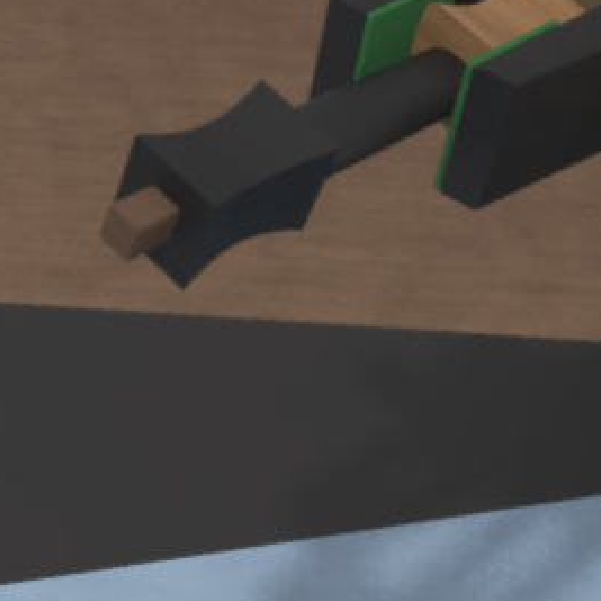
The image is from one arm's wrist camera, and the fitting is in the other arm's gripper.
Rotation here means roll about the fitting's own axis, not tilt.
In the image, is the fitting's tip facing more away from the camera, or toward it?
Toward

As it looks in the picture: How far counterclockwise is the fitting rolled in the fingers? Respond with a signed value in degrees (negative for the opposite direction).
-13
